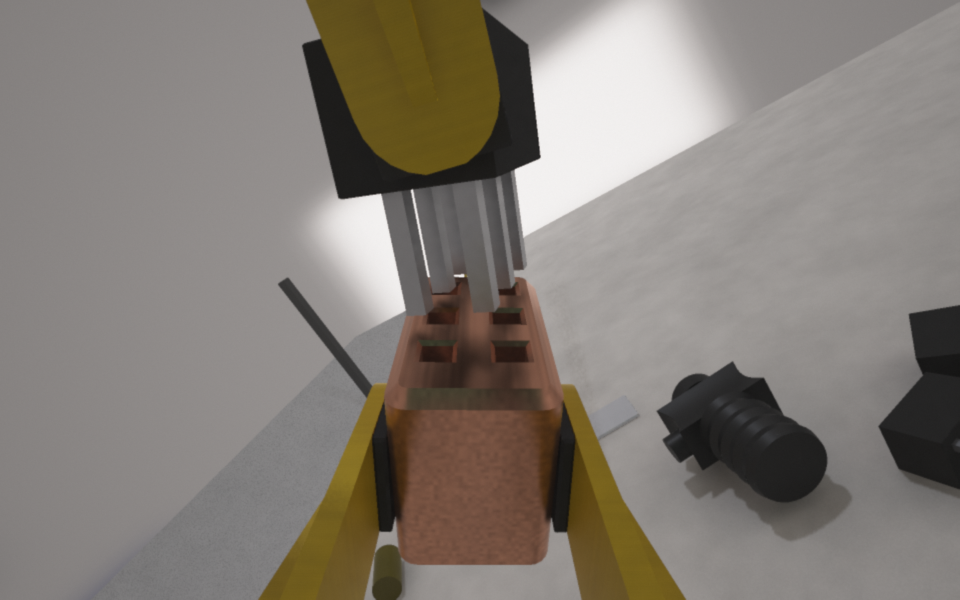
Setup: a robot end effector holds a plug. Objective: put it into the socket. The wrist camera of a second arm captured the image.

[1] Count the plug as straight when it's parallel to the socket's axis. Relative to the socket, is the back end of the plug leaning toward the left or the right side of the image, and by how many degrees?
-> Toward the left side, 9 degrees

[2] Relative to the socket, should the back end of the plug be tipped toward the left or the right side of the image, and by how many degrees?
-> Toward the right side, 9 degrees

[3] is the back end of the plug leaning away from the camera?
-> yes

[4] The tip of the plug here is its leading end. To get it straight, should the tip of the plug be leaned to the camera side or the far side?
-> Lean it 8° to the far side.

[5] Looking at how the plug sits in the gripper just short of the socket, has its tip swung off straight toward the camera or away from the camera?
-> Its tip has swung 8° toward the camera.

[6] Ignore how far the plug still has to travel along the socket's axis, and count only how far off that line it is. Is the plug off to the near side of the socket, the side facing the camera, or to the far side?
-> far

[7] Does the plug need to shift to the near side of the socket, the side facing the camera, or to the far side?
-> near

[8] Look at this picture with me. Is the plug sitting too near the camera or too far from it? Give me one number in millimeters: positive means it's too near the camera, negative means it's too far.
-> -5.8 mm
